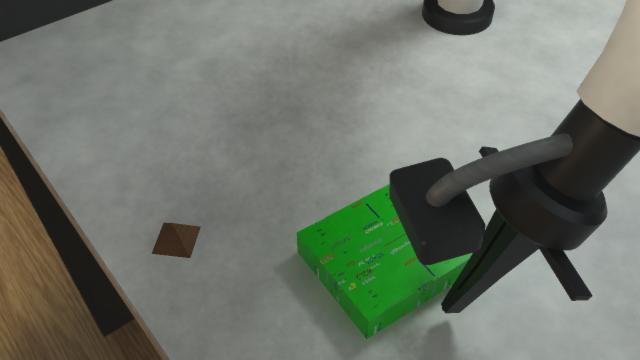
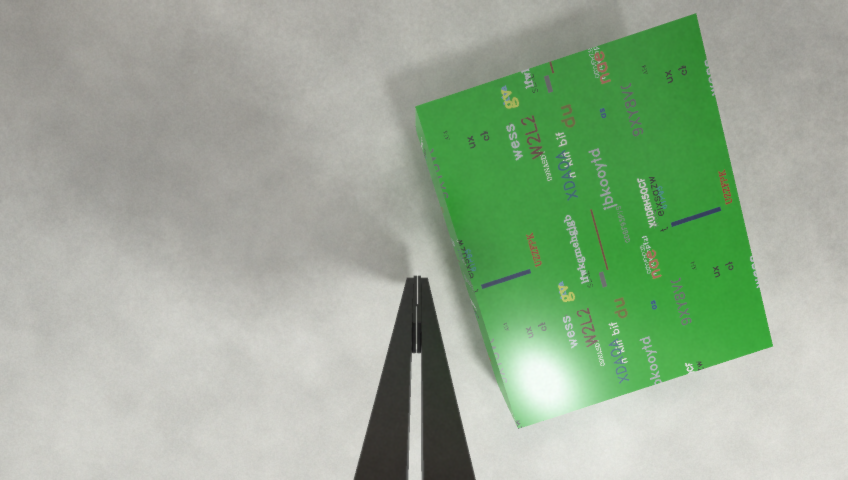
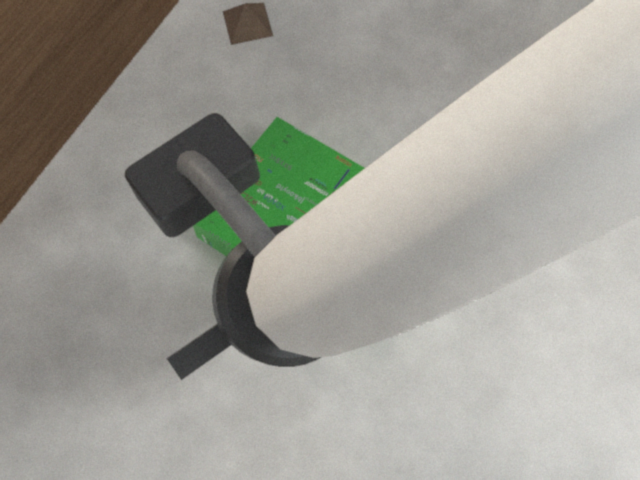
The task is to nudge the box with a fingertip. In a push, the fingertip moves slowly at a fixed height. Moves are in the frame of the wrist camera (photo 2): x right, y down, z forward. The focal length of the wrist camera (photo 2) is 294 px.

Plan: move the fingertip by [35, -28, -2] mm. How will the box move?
It slides, and turns clockwise by about 10° (seen from above).
